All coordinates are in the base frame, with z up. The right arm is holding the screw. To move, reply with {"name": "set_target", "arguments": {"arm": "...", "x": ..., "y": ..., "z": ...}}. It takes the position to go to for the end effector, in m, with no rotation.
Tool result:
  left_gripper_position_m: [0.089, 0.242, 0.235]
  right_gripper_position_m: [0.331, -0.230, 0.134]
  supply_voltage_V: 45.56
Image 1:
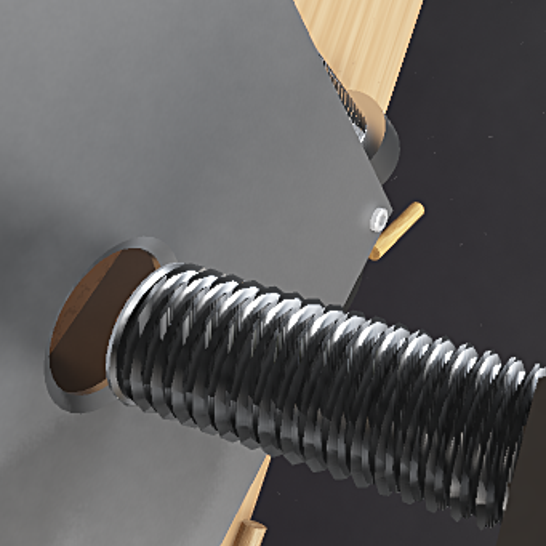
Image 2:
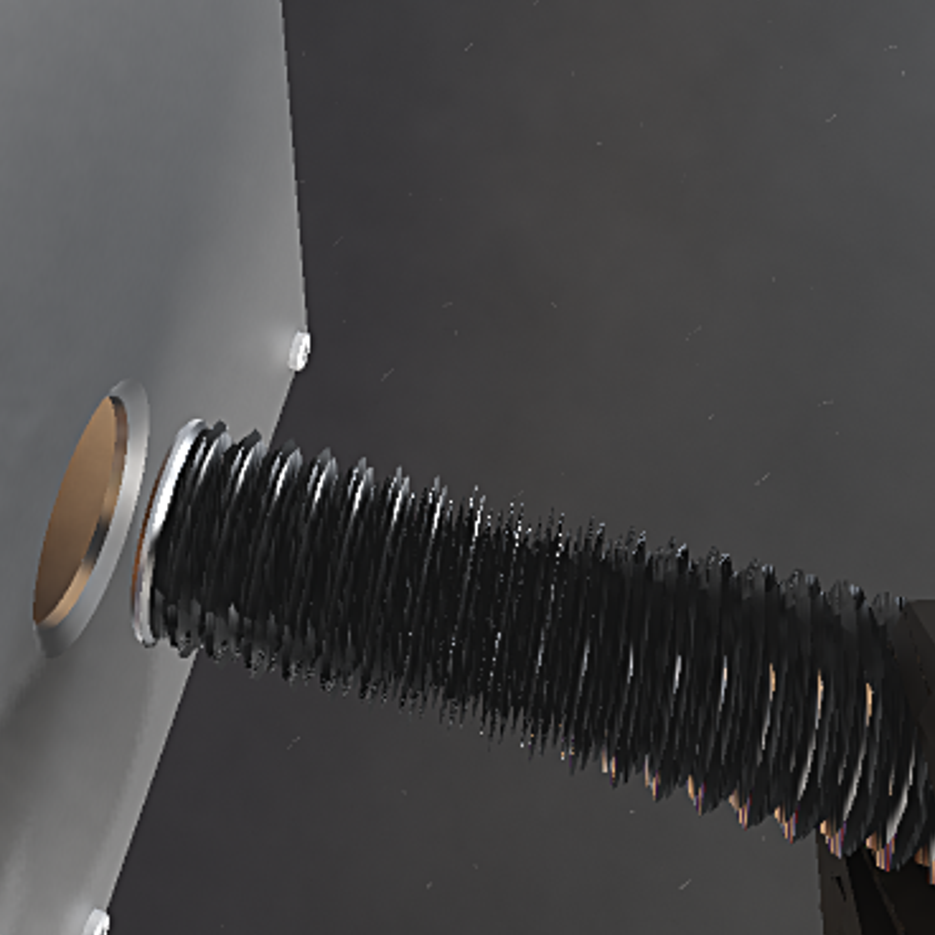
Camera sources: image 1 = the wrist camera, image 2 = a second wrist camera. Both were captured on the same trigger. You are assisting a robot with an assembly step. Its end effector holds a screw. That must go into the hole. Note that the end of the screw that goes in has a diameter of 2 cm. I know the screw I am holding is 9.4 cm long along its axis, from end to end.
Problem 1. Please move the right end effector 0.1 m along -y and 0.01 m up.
{"name": "set_target", "arguments": {"arm": "right", "x": 0.331, "y": -0.330, "z": 0.144}}
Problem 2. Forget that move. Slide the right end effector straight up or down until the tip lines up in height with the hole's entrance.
{"name": "set_target", "arguments": {"arm": "right", "x": 0.331, "y": -0.230, "z": 0.127}}
